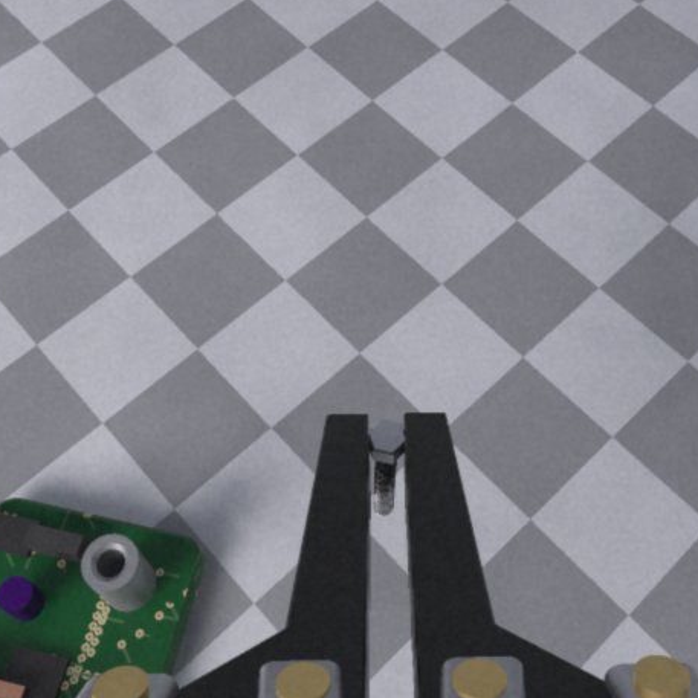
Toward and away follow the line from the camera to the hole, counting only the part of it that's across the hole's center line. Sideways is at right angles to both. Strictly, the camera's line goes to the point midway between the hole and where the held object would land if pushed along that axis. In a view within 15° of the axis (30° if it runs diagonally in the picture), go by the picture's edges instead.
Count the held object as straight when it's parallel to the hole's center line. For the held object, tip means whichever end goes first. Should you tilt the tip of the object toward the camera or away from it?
away

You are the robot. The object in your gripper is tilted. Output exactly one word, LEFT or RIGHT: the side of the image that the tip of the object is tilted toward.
LEFT

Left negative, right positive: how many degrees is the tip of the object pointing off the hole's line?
-5°

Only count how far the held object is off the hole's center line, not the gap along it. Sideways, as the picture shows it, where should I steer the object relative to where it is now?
Further left

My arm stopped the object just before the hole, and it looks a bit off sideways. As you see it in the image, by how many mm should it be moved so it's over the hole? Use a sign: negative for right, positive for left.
+39.4 mm

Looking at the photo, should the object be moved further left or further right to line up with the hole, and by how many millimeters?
Further left, 39.4 mm
